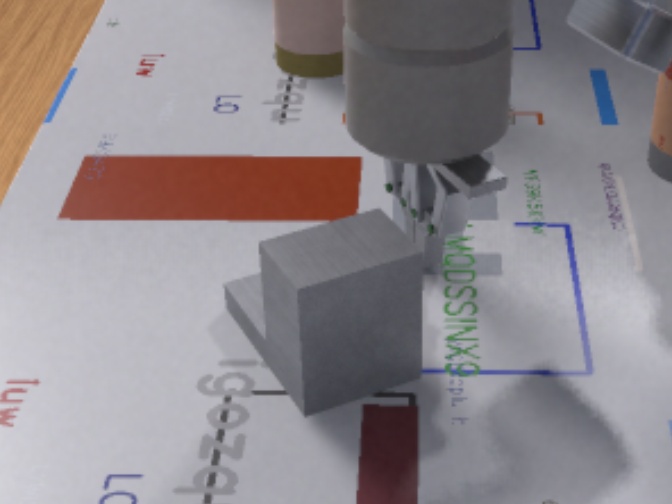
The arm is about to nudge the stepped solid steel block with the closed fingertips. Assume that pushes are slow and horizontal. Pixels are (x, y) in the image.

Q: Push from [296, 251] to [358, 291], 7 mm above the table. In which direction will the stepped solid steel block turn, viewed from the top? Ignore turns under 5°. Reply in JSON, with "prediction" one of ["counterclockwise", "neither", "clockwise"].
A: {"prediction": "clockwise"}
